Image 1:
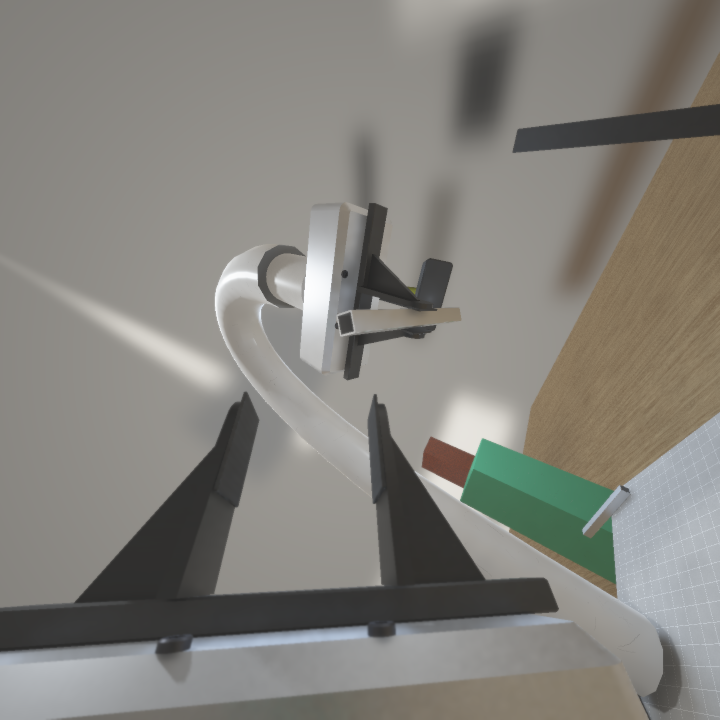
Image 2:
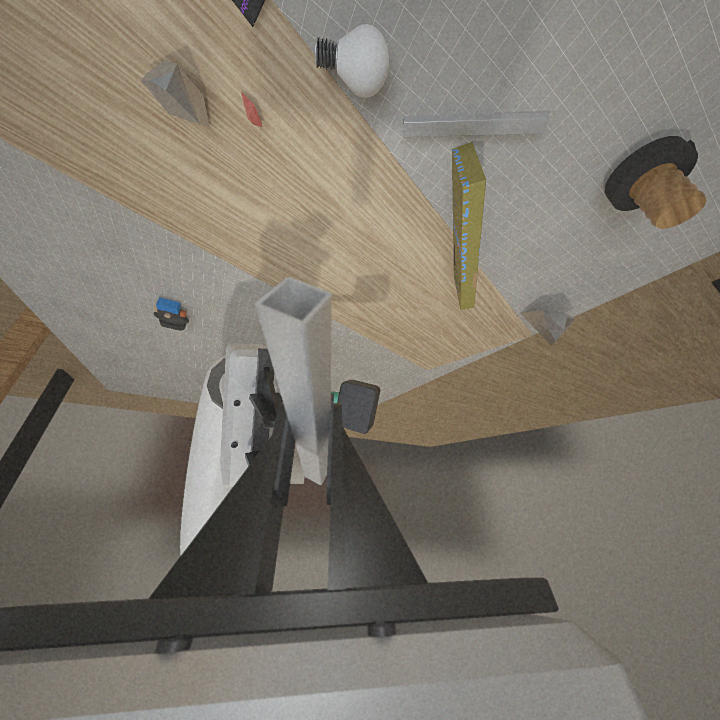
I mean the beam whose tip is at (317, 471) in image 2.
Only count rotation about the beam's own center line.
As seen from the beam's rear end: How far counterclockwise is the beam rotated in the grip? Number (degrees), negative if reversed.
-27
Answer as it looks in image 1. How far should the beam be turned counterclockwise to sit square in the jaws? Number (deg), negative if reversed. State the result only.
-27
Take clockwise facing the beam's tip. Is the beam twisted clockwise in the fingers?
no
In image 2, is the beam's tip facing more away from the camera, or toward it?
away
